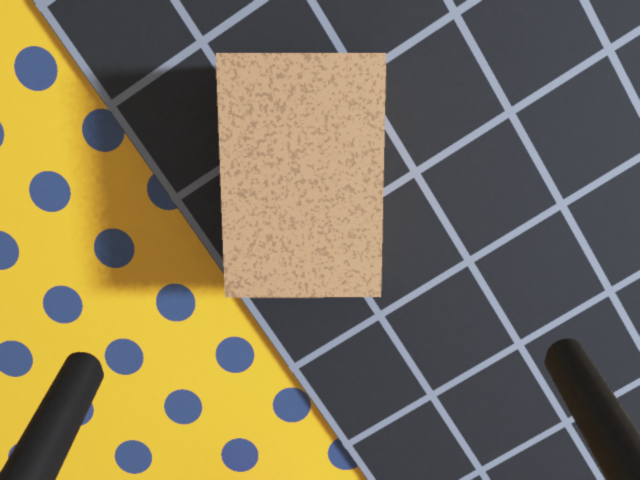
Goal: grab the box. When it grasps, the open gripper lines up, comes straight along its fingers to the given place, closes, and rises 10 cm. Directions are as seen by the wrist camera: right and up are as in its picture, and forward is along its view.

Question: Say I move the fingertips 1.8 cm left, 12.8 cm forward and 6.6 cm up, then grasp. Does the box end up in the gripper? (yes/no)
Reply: yes

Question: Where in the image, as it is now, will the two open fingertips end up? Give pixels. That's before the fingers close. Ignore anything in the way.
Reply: [176, 168] and [393, 162]

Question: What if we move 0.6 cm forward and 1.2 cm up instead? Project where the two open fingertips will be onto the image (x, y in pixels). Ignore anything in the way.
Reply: [113, 313] and [534, 302]

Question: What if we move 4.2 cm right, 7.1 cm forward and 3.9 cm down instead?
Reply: [292, 421] and [573, 413]

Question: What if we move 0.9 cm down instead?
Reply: [104, 401] and [543, 389]

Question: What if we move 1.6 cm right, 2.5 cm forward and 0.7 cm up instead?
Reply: [193, 320] and [560, 310]

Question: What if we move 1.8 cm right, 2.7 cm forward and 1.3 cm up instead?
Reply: [203, 297] and [565, 287]

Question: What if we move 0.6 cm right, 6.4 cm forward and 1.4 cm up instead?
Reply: [192, 284] and [484, 276]

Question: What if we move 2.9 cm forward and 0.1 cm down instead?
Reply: [144, 344] and [501, 334]
